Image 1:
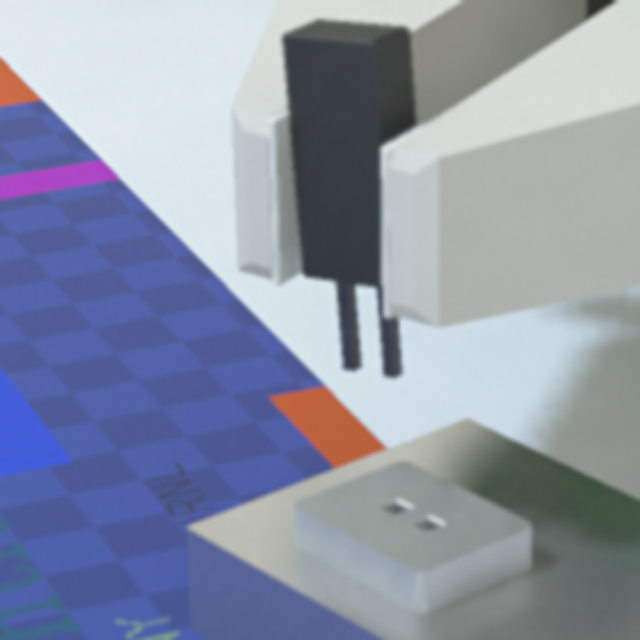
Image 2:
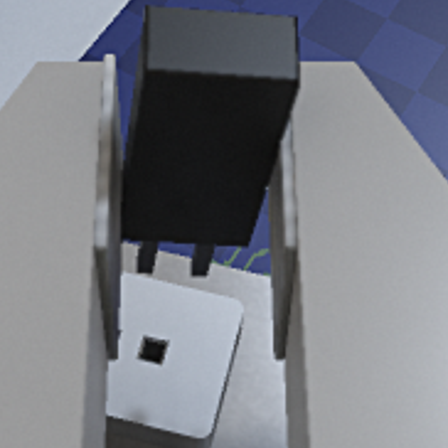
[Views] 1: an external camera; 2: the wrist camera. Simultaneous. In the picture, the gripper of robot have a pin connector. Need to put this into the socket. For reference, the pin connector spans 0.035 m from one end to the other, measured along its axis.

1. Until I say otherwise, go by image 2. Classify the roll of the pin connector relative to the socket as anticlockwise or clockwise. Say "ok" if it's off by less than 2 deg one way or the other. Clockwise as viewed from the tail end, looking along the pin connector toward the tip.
Anticlockwise
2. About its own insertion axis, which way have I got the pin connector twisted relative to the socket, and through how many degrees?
Counterclockwise, through 14.5 degrees.
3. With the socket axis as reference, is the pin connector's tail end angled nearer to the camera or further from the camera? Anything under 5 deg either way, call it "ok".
ok
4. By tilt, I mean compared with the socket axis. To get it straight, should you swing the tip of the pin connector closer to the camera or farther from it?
closer
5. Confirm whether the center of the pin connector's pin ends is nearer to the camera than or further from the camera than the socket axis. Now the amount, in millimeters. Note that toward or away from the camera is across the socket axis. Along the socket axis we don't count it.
0.4 mm further
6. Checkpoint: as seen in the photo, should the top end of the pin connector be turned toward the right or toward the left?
left
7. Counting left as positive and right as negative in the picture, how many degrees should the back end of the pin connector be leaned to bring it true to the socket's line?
5.5°
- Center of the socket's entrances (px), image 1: (411, 514)
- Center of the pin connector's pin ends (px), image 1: (372, 372)
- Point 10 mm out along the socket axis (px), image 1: (411, 427)
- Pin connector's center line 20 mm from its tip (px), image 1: (357, 183)
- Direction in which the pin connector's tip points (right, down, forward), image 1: [0.11, 0.90, 0.43]
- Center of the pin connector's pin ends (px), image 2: (171, 267)
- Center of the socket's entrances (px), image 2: (128, 344)
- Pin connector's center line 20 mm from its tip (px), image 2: (197, 155)
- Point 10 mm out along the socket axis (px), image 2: (126, 299)
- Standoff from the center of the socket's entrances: 15.4 mm
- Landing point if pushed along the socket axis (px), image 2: (171, 339)
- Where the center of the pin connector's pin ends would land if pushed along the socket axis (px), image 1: (374, 506)
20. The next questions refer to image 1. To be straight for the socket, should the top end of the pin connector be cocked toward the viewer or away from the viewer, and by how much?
Toward the viewer, 4.5°
